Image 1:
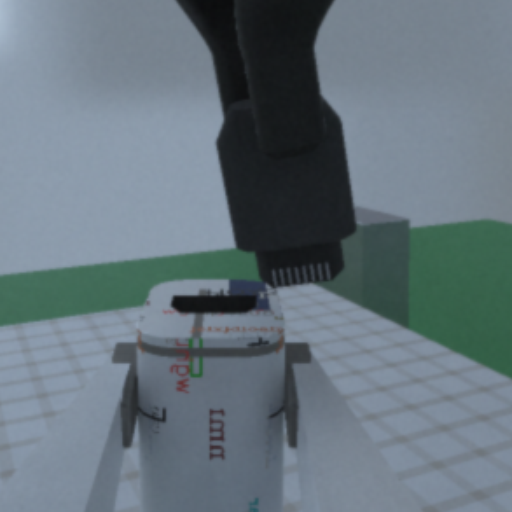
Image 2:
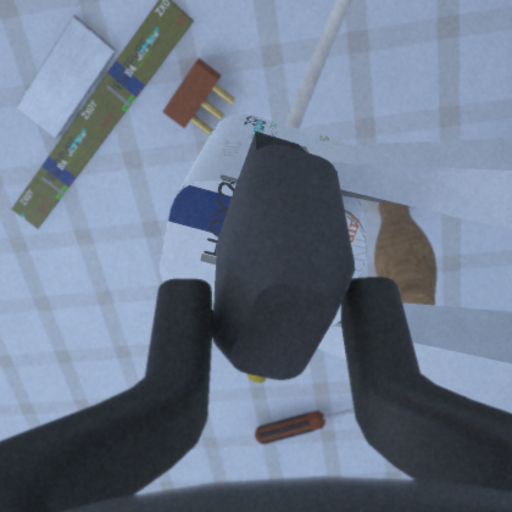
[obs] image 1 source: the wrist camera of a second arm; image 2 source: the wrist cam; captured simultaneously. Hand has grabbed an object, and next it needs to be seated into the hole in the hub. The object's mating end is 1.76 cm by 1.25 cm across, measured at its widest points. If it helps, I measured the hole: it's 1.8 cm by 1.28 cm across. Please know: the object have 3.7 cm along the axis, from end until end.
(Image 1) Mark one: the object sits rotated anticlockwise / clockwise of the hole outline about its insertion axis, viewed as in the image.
clockwise
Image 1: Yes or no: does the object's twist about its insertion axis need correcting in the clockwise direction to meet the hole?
No
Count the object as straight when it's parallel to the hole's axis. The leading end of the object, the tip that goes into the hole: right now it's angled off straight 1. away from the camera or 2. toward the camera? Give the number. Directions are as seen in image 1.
1
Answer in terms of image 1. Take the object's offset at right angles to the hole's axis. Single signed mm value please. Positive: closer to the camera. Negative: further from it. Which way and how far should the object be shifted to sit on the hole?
2
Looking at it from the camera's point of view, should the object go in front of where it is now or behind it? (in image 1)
front
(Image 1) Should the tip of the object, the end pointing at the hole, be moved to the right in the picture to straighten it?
No
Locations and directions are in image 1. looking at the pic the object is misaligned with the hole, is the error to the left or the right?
to the right
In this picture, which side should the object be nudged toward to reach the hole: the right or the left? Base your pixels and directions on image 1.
It should be nudged toward the left.
